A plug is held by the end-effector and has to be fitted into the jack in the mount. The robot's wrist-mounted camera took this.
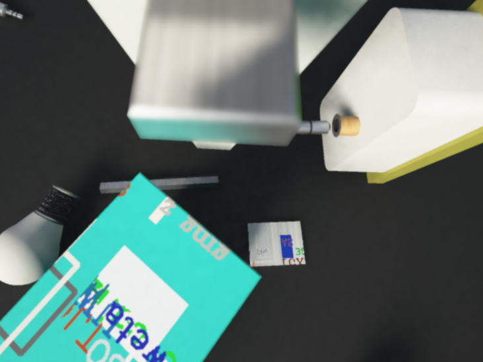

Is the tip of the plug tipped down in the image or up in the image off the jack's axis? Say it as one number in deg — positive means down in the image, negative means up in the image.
-2
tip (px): (328, 127)
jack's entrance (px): (336, 125)
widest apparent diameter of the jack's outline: 14 px
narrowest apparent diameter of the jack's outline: 5 px
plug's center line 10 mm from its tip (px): (308, 127)
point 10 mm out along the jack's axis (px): (316, 124)
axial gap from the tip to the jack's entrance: 4.0 mm
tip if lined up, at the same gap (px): (328, 125)
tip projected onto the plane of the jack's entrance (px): (337, 127)
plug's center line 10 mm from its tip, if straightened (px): (308, 126)
